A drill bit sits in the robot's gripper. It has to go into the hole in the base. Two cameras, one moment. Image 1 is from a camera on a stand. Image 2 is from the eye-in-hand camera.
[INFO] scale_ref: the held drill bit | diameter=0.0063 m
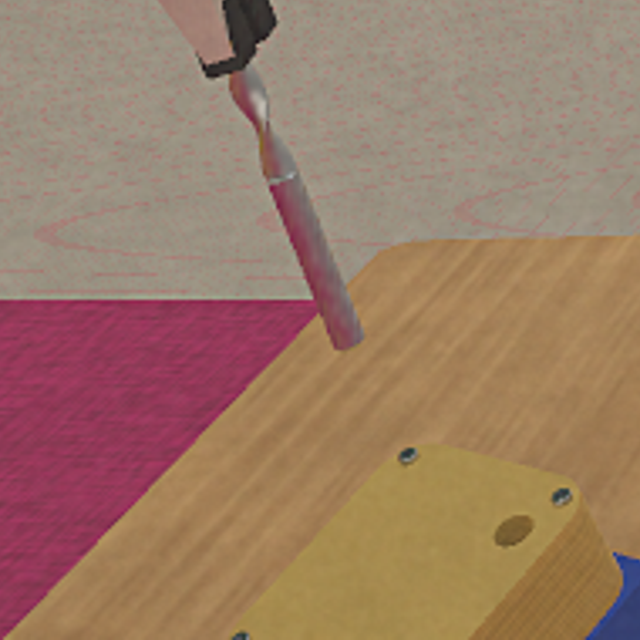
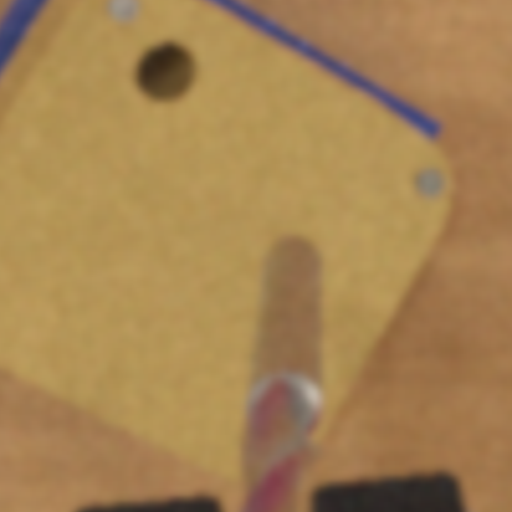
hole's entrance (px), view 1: (513, 530)
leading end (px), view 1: (351, 345)
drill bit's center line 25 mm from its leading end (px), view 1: (301, 223)
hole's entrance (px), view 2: (166, 72)
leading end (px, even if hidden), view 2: (293, 262)
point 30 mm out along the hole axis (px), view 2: (207, 123)
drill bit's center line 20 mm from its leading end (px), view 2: (288, 338)
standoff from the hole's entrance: 54.2 mm
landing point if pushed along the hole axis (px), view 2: (198, 137)
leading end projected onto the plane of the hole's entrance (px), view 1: (466, 556)

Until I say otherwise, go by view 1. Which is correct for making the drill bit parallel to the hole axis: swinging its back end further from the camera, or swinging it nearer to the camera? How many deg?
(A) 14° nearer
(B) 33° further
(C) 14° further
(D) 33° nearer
A

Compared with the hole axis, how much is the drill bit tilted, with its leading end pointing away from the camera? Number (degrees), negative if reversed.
-14

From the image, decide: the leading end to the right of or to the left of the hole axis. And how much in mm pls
10.3 mm left

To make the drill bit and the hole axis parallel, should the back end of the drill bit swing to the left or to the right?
left

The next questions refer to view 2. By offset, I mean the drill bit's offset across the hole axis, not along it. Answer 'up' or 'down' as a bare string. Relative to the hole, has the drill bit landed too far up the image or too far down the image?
down

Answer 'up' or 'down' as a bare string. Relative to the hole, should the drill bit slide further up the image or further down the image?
up
